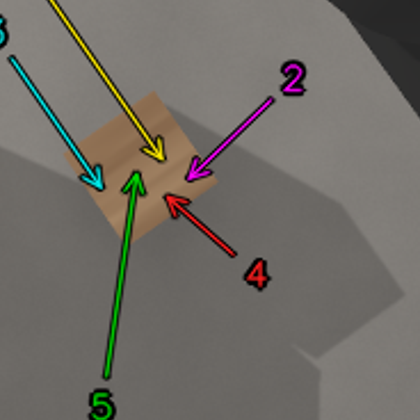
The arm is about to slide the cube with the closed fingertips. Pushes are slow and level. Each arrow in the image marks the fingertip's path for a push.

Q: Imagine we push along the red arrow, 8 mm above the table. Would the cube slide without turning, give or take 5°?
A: Yes.
